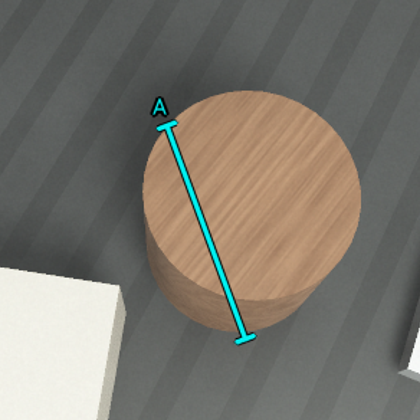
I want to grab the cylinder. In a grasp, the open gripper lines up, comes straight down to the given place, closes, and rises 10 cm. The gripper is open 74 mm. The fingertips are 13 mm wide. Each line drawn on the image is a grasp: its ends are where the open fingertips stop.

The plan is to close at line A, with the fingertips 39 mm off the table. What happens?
It's held firmly, and lifts cleanly.
